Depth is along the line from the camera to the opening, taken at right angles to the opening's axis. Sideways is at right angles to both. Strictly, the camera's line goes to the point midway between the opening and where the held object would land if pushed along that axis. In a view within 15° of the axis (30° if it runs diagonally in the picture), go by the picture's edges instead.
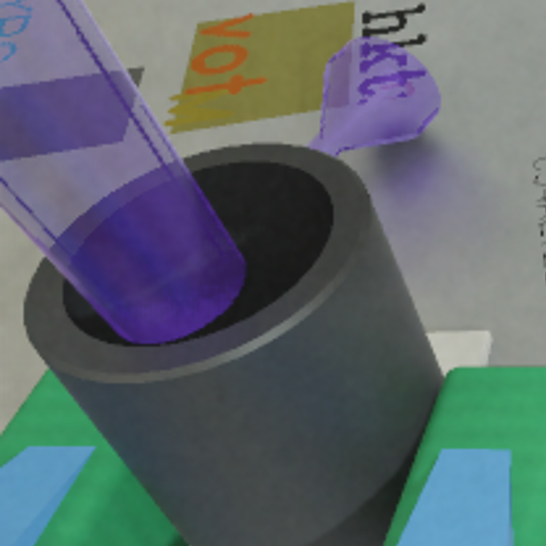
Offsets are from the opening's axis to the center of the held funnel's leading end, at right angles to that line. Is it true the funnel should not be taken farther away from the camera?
No
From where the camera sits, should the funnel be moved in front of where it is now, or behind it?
behind
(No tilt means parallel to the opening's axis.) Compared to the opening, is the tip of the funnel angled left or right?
Right.
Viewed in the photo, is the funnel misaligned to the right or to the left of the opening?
Left
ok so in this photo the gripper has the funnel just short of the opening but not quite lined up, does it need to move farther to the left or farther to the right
farther to the right
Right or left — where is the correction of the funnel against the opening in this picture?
Right
